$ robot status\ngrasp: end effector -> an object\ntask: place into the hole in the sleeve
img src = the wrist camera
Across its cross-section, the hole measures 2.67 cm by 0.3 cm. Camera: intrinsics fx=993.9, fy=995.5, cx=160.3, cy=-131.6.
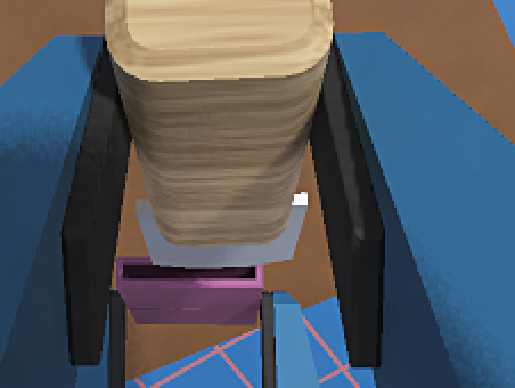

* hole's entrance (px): [189, 271]
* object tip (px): [222, 265]
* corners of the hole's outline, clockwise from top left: [122, 263], [256, 263], [256, 280], [122, 279]
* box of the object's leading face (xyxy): [195, 261, 249, 268]
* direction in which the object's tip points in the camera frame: [0.06, 0.52, 0.85]
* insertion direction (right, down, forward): [0.06, 0.52, 0.85]
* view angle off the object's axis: 10°
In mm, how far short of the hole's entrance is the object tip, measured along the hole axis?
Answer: Unclear when looking along the axis: probably 6 to 28 mm. A side view would settle it.
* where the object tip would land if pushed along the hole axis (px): [222, 274]
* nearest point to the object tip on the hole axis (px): [187, 261]
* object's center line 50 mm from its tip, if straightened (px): [221, 202]
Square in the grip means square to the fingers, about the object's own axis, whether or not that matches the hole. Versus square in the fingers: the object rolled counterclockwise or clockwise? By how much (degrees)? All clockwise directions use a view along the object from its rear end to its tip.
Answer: counterclockwise, 2°
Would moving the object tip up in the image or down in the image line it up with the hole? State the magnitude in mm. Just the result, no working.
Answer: up, 0.7 mm
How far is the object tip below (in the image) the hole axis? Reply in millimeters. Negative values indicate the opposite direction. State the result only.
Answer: 0.7
